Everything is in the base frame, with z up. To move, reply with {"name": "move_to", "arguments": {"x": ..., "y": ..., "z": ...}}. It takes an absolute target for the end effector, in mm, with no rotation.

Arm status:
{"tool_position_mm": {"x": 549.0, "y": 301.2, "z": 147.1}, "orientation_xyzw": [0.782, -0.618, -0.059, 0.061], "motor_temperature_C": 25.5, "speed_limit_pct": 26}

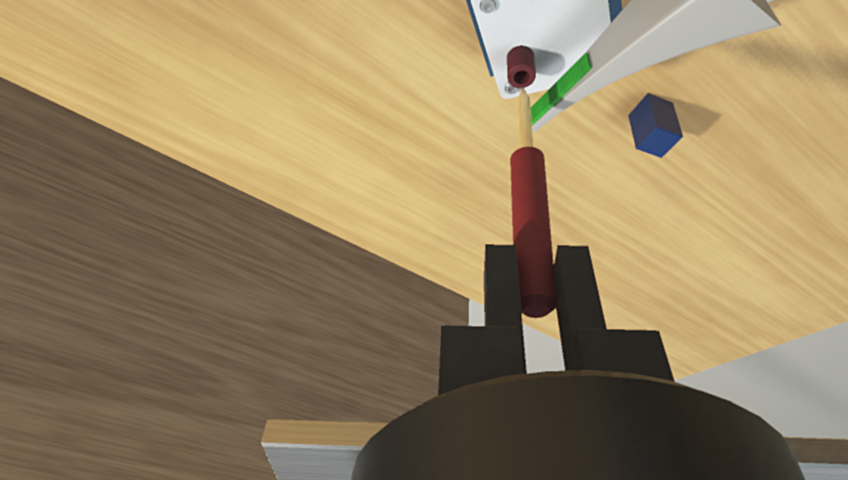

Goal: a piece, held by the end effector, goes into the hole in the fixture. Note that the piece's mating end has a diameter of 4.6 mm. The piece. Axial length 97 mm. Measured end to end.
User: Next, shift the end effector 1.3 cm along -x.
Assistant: {"name": "move_to", "arguments": {"x": 536.0, "y": 301.2, "z": 147.1}}
